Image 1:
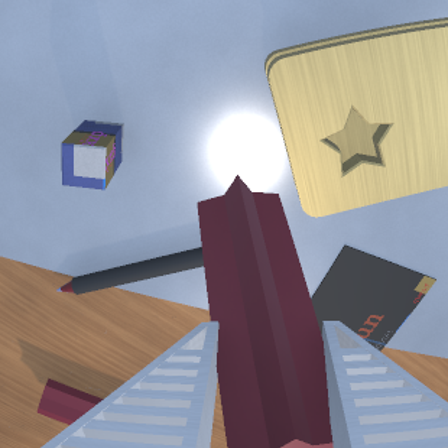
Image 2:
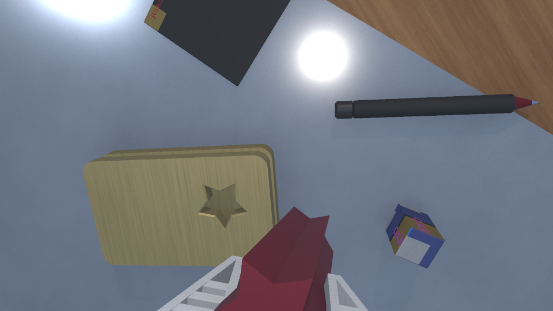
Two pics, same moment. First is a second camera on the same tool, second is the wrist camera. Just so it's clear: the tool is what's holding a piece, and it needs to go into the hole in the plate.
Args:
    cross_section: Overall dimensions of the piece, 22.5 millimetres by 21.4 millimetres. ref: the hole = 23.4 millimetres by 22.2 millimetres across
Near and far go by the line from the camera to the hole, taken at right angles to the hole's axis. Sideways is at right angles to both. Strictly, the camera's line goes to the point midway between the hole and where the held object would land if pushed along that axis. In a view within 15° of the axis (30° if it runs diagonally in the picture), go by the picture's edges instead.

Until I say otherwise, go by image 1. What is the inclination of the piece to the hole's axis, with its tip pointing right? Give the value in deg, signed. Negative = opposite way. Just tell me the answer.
-1

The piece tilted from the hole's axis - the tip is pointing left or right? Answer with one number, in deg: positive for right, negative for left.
-1

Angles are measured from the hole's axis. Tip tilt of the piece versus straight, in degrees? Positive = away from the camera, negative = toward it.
-16°

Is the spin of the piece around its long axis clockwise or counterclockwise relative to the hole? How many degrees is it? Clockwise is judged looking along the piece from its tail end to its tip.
clockwise, 14°

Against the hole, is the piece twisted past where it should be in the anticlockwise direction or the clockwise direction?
clockwise
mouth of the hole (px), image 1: (359, 143)
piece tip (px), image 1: (238, 207)
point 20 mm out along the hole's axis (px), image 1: (376, 166)
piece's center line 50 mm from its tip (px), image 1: (272, 371)
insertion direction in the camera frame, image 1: [-0.02, -0.55, 0.83]
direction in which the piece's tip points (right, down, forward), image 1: [-0.14, -0.74, 0.66]
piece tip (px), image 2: (306, 234)
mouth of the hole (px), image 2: (221, 205)
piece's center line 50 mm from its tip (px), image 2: (283, 281)
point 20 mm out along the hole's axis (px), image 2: (208, 225)
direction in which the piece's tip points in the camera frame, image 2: [0.20, -0.01, 0.98]
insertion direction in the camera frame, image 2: [0.14, -0.28, 0.95]
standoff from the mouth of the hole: 26.5 mm
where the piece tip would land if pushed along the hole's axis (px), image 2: (309, 206)
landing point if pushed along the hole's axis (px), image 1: (237, 170)

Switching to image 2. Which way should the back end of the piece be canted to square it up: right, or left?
It should be canted right.

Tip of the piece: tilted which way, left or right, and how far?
9° to the right

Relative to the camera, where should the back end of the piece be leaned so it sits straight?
Away from the camera

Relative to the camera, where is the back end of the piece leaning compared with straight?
Toward the camera
